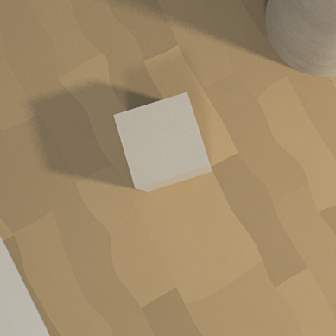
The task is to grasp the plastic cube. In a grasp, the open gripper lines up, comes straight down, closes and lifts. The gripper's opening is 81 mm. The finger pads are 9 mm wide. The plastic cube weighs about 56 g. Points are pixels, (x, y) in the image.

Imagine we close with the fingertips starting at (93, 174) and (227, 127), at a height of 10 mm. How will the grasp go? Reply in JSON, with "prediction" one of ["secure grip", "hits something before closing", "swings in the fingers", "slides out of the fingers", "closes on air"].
{"prediction": "secure grip"}
